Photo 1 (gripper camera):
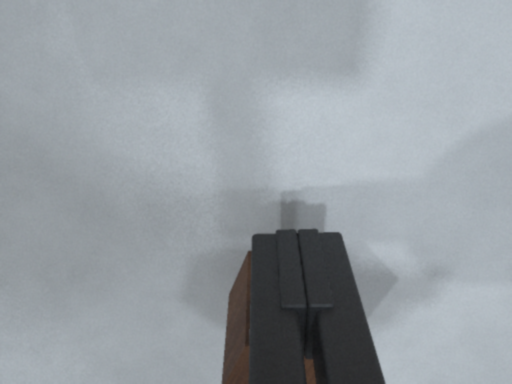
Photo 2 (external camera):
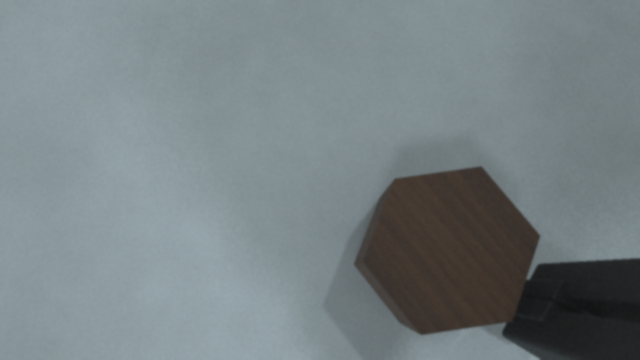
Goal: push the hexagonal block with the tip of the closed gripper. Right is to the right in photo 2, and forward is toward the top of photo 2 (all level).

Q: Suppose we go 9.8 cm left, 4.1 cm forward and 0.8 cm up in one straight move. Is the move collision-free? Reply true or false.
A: false
